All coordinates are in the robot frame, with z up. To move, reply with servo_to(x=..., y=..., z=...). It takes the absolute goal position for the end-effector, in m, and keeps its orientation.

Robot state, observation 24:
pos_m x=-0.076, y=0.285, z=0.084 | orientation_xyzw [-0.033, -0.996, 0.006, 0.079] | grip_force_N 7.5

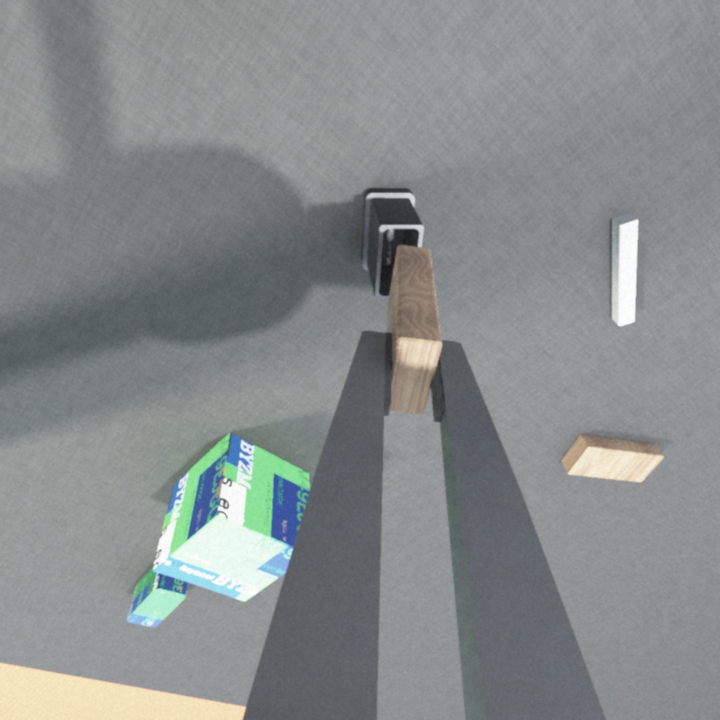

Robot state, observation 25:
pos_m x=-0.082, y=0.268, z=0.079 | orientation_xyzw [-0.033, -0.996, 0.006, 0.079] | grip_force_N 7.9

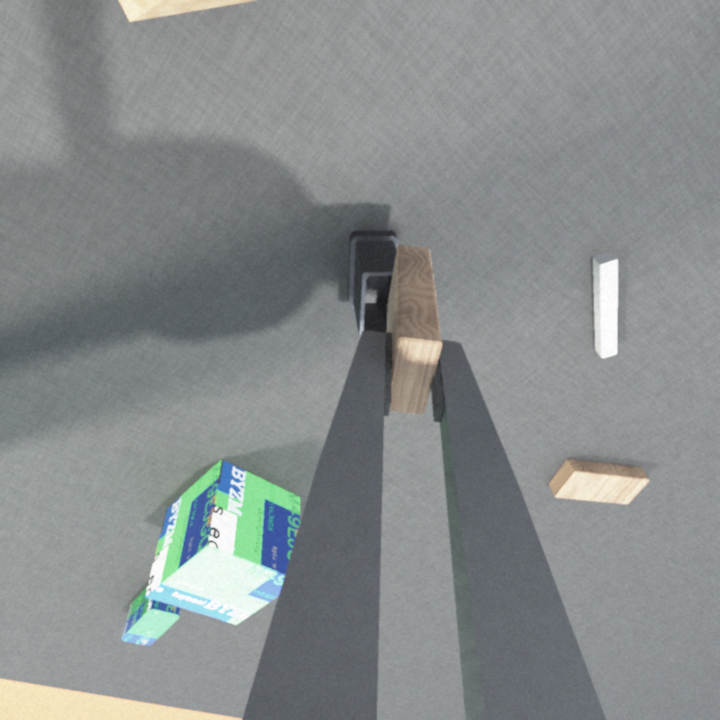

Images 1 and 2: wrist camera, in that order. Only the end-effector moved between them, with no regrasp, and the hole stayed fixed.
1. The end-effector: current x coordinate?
-0.082
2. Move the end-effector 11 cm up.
servo_to(x=-0.082, y=0.268, z=0.189)
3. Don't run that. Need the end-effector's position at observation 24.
x=-0.076, y=0.285, z=0.084
